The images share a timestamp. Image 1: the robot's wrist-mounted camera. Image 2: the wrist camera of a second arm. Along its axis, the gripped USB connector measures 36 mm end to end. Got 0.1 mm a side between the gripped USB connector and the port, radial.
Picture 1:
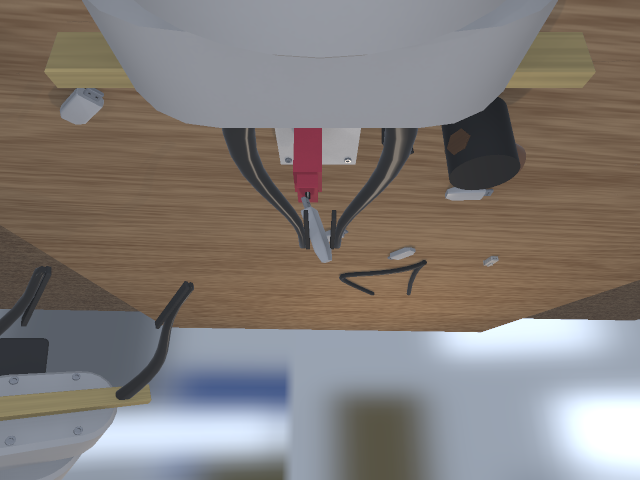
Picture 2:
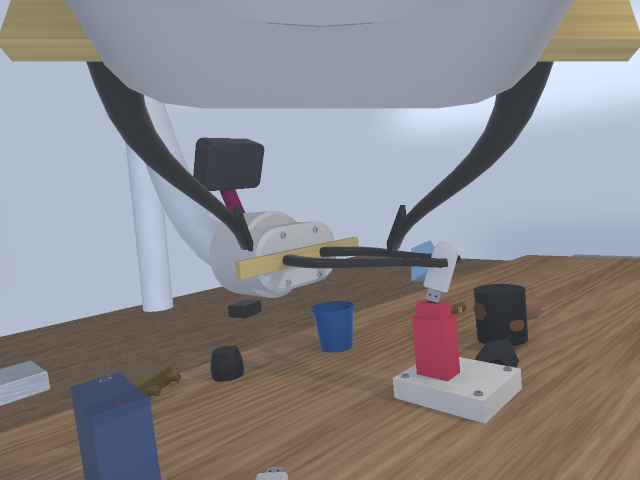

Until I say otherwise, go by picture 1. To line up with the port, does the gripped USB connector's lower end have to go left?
no
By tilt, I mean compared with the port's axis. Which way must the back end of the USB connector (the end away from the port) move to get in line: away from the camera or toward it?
Toward it
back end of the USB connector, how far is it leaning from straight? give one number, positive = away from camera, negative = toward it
+11°
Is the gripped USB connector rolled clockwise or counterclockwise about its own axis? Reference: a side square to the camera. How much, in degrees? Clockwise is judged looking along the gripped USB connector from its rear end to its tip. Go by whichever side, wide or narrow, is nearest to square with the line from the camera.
Unclear from this view: somewhere between 10 degrees clockwise and 20 degrees counterclockwise. A closer look or another angle would help.
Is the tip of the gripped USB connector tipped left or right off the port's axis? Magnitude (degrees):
left, 20 degrees
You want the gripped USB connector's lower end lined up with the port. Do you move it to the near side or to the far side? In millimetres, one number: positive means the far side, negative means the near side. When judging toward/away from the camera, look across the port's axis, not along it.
-0.6
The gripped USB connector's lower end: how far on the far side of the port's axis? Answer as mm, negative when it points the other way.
0.6
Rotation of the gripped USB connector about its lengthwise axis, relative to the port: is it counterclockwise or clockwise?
counterclockwise
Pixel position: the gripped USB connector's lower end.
(304, 198)
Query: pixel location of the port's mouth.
(307, 195)
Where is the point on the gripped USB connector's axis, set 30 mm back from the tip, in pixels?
(323, 251)
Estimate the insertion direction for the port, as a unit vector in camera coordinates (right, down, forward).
[0.00, -0.93, 0.38]
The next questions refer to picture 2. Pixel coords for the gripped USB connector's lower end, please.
(431, 301)
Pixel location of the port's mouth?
(432, 302)
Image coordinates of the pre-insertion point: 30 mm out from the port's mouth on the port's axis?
(428, 252)
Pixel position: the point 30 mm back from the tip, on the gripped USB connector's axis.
(445, 252)
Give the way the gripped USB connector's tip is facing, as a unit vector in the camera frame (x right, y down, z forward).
[-0.27, 0.96, -0.01]
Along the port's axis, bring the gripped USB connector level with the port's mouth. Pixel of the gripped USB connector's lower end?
(432, 303)
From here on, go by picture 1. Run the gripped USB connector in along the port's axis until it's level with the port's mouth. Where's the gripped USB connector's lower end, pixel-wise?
(304, 196)
